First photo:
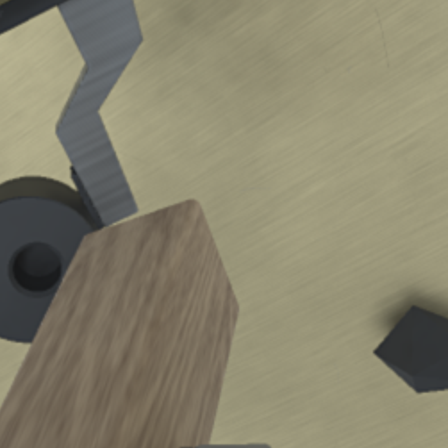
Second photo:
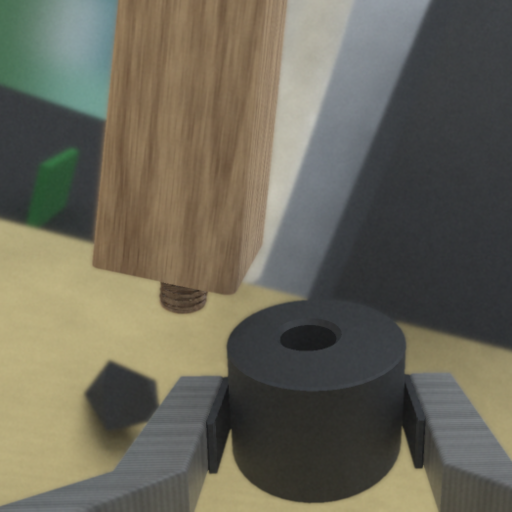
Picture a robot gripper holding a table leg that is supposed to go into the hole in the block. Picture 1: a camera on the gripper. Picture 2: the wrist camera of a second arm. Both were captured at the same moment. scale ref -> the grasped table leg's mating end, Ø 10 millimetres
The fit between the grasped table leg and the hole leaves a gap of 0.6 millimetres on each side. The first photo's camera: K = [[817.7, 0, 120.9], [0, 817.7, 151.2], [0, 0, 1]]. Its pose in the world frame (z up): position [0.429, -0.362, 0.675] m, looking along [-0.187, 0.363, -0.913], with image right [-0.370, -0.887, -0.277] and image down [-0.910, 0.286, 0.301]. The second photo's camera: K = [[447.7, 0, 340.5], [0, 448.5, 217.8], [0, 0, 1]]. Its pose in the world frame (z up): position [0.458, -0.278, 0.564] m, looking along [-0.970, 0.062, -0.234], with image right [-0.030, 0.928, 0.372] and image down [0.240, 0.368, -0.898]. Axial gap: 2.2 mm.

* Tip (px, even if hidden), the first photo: (165, 258)
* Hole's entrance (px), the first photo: (37, 270)
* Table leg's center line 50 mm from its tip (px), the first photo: (135, 346)
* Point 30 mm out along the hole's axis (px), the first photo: (30, 320)
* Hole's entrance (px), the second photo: (308, 333)
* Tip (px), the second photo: (183, 302)
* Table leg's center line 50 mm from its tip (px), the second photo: (207, 62)
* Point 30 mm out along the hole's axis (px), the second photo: (307, 183)
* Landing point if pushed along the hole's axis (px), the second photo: (183, 311)
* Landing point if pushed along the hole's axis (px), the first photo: (164, 255)
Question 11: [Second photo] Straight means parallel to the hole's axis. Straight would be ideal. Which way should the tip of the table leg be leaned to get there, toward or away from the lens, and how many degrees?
Toward the lens, 8°
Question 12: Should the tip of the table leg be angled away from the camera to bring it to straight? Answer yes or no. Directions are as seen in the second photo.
no
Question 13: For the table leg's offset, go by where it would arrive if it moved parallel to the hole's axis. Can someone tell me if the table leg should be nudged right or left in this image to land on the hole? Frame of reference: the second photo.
It should be nudged right.
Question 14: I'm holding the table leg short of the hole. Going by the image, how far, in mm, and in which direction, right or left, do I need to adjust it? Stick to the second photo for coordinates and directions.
25.0 mm, right
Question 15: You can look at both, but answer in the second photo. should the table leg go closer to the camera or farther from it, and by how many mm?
closer to the camera, 15.1 mm
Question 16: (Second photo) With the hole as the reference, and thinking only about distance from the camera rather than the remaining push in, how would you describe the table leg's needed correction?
Closer to the camera
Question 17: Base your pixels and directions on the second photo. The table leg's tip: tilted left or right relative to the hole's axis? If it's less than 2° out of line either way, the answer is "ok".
Left
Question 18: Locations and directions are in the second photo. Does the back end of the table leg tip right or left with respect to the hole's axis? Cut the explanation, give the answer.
Right
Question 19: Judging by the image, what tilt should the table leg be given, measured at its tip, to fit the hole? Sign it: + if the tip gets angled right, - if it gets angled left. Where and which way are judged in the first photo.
-12°
